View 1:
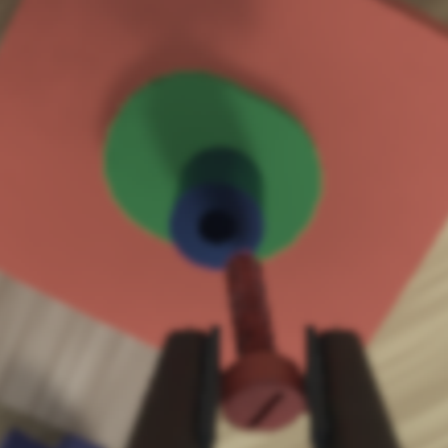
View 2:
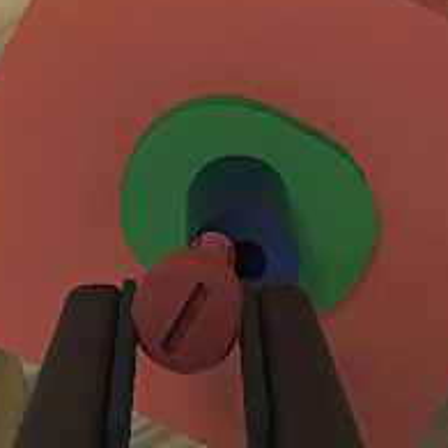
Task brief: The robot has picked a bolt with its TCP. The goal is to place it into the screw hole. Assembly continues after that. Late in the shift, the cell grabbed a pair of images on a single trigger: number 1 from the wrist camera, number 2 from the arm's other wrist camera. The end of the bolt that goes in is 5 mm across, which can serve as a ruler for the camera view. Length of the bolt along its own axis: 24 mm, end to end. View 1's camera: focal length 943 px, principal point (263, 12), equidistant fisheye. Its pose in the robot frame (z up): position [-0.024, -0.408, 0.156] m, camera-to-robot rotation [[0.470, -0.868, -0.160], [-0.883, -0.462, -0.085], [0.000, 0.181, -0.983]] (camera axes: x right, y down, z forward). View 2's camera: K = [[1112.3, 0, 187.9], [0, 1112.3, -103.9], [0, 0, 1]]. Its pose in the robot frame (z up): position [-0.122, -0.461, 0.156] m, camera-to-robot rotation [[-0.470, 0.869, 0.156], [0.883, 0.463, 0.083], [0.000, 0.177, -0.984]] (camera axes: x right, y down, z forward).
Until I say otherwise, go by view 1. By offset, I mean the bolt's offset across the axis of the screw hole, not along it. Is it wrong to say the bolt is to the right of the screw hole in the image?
No
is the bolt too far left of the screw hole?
no
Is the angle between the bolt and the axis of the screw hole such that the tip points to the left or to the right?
left
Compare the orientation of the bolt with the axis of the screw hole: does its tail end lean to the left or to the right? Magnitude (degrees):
right, 8.0 degrees
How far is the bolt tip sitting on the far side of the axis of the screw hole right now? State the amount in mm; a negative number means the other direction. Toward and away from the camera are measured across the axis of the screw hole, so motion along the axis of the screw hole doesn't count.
3.1
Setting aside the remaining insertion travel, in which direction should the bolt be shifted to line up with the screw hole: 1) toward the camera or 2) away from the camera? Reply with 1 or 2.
1
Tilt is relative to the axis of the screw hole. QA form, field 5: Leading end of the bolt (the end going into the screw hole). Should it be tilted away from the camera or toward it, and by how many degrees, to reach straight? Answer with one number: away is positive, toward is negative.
15.2°
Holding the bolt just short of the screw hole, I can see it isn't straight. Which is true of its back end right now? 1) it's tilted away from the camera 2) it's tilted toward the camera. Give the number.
1
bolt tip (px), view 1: (242, 266)
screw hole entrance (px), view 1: (216, 227)
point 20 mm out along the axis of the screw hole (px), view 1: (208, 298)
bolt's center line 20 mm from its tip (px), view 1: (261, 382)
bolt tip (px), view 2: (212, 254)
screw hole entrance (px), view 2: (243, 262)
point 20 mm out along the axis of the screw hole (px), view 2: (253, 370)
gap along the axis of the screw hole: 4.6 mm
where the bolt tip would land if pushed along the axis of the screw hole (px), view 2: (211, 234)
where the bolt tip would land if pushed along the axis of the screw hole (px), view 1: (243, 251)
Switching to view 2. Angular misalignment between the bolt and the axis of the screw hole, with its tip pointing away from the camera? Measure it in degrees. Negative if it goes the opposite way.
16.2
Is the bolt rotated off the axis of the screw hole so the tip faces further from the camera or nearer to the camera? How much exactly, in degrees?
further, 16.2 degrees
